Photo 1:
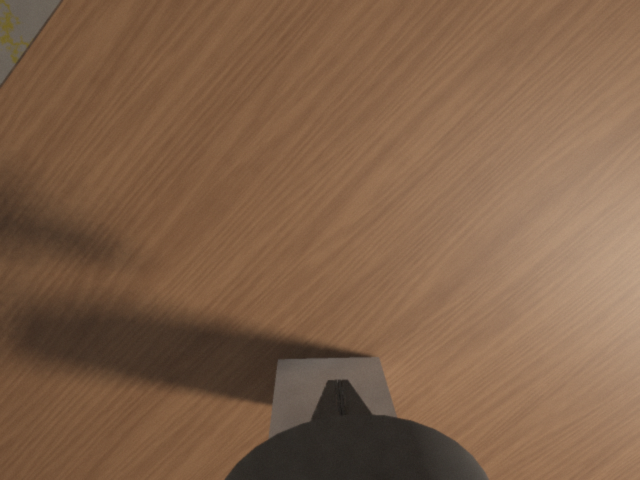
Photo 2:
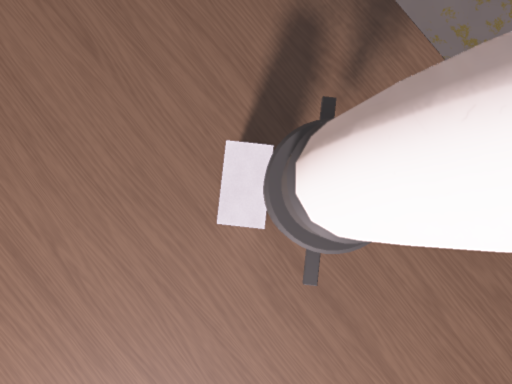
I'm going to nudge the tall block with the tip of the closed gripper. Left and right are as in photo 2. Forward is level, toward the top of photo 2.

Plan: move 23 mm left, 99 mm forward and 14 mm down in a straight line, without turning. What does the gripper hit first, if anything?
Nothing
